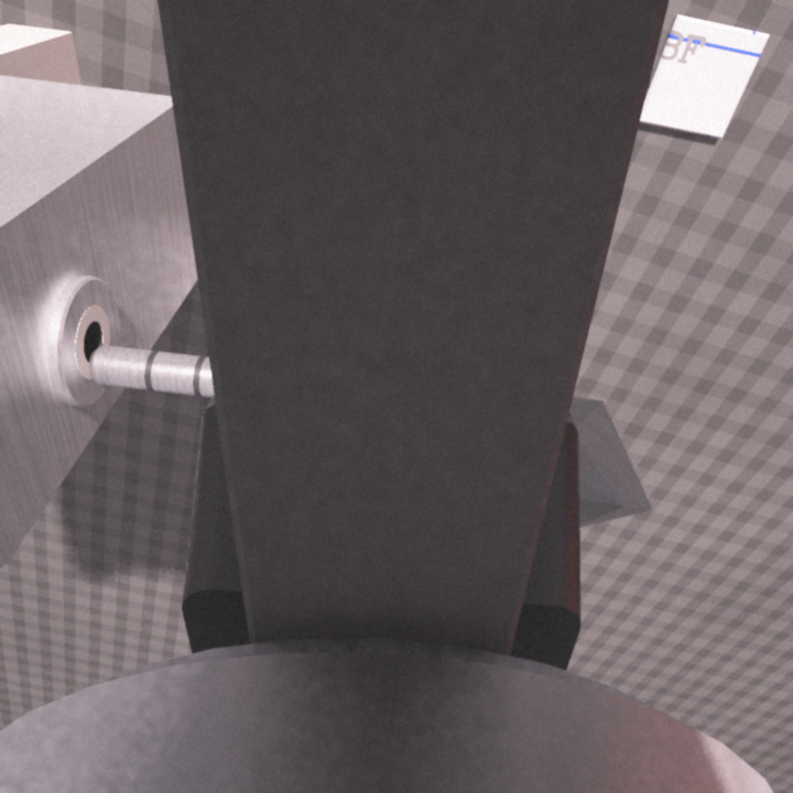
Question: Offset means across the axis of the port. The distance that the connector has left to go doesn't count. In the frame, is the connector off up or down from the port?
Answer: down

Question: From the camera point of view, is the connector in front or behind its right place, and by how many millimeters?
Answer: Behind, 1.3 mm

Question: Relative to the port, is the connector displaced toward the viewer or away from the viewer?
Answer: Away from the viewer

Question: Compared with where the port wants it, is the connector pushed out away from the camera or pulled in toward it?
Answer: Pushed out
